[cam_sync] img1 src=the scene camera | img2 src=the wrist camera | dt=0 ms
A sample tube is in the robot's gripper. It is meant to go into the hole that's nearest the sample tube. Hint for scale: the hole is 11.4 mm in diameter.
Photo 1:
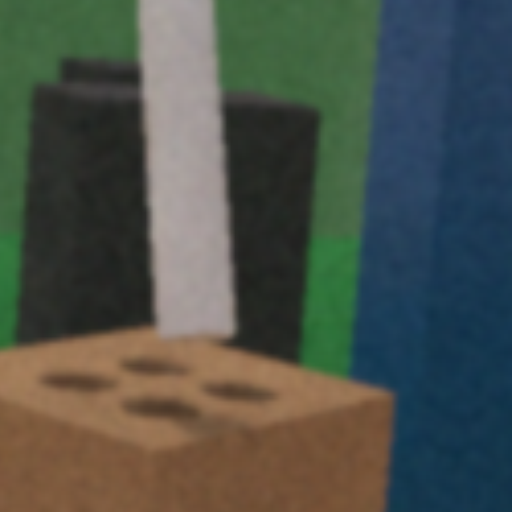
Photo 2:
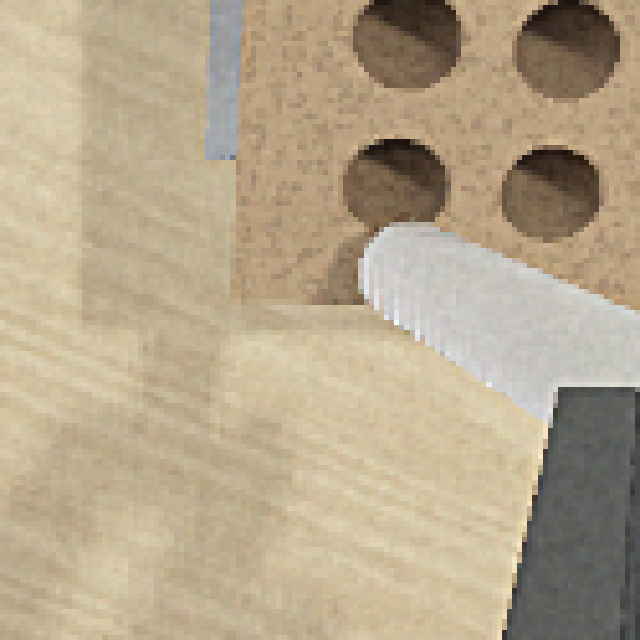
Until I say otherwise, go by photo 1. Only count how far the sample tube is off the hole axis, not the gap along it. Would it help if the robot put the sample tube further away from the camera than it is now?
Yes

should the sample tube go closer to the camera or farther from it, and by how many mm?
farther from the camera, 2 mm

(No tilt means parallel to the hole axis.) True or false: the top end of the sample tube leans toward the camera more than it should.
False

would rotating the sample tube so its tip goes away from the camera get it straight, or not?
yes

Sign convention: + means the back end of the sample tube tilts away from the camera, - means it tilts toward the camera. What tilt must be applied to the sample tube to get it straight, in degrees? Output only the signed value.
-20

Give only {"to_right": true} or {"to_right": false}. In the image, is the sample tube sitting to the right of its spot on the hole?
{"to_right": true}

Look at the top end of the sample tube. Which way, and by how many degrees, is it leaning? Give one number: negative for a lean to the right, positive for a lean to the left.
+8°

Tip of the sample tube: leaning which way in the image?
Right

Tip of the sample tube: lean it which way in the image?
Left
